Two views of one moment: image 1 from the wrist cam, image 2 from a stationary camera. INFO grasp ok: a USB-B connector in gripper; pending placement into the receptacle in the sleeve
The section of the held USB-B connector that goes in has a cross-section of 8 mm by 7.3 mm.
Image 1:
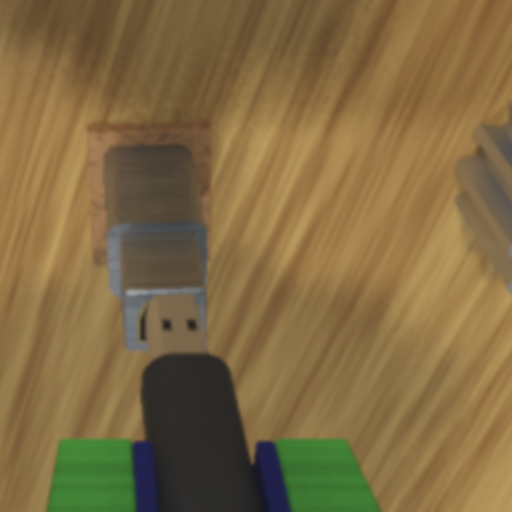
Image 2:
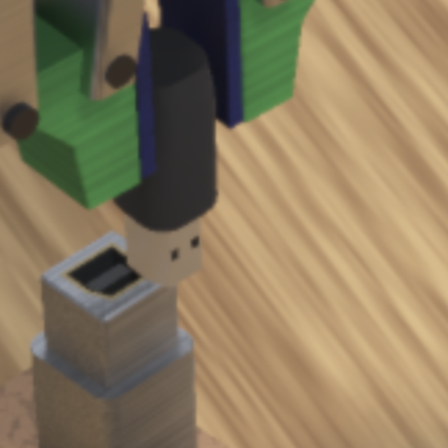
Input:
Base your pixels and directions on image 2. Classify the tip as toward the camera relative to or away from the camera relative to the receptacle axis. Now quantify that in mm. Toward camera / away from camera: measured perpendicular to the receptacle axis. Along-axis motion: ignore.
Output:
toward, 9.6 mm

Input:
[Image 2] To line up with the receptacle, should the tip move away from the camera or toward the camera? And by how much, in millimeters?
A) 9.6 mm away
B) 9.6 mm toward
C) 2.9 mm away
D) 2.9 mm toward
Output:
A

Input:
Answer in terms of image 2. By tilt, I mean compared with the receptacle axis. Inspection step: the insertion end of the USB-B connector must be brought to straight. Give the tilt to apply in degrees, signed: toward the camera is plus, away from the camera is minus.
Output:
2.1°
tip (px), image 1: (172, 312)
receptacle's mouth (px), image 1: (165, 321)
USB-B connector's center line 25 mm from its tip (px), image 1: (201, 481)
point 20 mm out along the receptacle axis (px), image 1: (180, 441)
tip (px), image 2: (168, 265)
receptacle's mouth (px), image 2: (108, 273)
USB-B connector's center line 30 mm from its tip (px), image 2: (160, 95)
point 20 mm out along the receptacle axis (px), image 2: (101, 160)
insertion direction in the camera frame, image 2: [-0.09, 0.72, 0.69]
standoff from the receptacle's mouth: 9.5 mm
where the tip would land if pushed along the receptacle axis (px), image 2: (170, 318)
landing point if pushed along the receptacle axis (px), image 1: (166, 262)

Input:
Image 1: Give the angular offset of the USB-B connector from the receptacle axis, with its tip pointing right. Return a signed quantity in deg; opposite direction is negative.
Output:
-1.4

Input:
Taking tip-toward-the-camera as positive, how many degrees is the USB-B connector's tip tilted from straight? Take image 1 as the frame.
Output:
-1.6 degrees
